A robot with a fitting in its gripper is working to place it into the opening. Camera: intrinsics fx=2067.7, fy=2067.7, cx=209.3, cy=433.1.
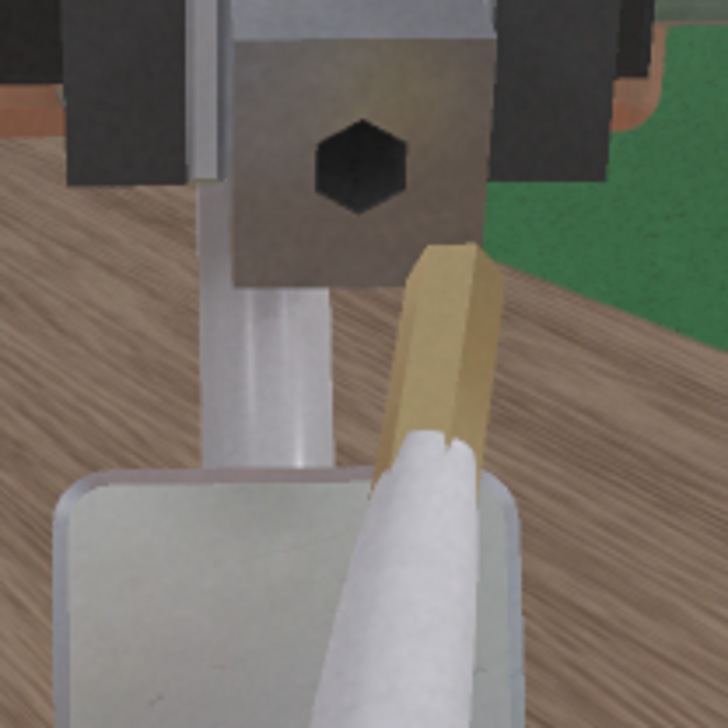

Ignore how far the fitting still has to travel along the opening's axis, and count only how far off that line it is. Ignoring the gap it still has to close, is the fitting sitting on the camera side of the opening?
No
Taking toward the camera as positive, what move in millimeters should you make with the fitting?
2 mm
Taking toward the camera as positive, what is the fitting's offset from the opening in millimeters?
-2 mm
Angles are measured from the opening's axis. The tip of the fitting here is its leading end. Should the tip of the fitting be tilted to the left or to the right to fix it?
The tip should be tilted to the left.
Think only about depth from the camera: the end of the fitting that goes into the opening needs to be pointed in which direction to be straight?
Away from the camera
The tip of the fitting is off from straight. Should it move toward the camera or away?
away
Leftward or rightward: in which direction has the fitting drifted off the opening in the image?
Rightward
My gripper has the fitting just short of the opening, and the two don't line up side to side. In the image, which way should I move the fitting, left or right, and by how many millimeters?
Left, 3 mm
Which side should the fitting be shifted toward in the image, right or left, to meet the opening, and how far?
Left, 3 mm
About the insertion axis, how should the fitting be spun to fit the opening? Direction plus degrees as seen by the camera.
CCW 20°
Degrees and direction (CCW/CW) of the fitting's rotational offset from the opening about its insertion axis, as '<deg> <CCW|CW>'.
20 CW
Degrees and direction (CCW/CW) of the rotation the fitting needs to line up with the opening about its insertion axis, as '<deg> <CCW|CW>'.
20 CCW
